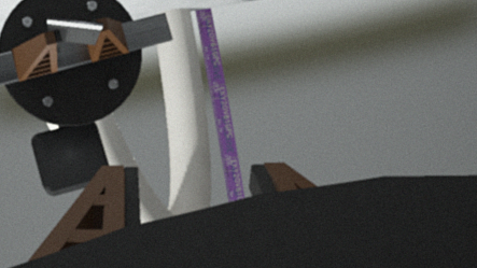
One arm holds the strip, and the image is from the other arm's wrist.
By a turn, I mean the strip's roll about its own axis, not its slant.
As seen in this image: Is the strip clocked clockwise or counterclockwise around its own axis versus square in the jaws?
Clockwise
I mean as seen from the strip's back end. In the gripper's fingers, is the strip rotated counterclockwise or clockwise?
Counterclockwise
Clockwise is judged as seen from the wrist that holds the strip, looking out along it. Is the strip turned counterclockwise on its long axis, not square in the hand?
Yes
